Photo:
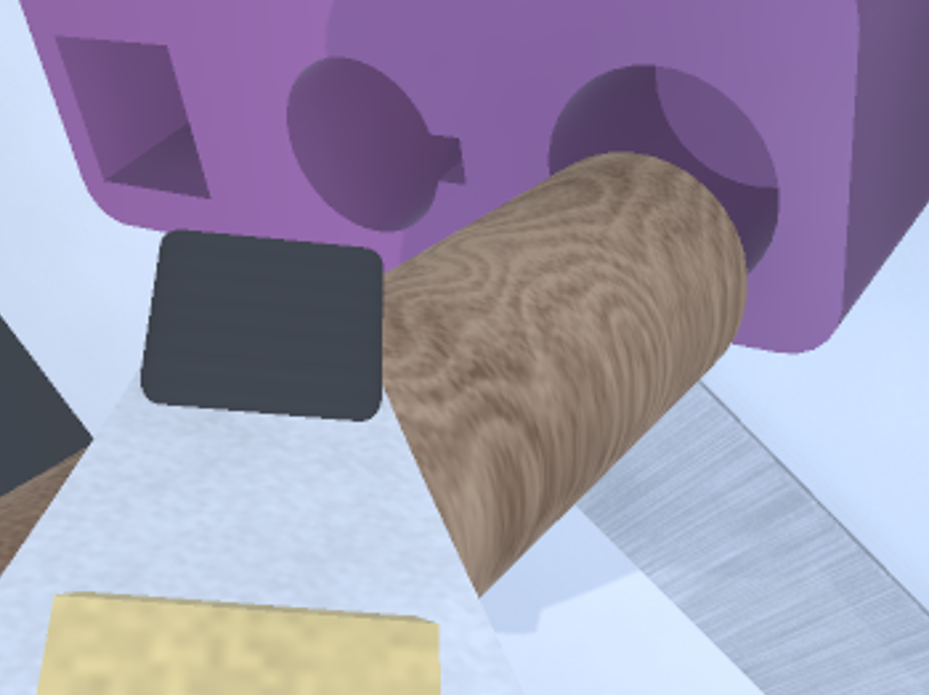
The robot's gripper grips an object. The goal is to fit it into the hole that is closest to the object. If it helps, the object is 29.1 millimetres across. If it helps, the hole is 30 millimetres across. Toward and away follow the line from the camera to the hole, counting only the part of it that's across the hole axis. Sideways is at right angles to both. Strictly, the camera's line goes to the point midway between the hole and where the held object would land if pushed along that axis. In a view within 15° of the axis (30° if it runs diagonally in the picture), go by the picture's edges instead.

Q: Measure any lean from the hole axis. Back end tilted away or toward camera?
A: toward

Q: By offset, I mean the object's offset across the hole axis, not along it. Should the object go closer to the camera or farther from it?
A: Closer

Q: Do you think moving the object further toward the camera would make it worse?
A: No

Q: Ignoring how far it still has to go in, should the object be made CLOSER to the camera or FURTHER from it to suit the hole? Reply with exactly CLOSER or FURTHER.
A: CLOSER

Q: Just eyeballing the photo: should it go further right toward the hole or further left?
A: It should go further left.

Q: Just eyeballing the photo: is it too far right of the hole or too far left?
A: It's too far right.

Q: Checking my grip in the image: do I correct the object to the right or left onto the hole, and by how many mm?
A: Left, 4.7 mm
